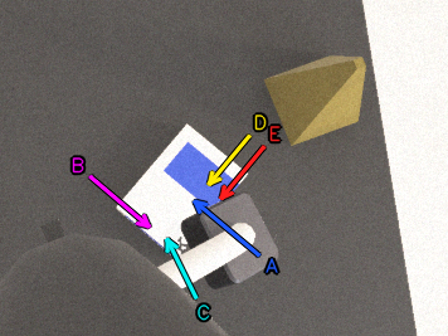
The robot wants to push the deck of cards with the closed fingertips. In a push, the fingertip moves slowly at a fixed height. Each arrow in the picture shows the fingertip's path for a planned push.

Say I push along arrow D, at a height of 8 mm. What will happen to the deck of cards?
It slides, and turns clockwise by about 15° (seen from above).
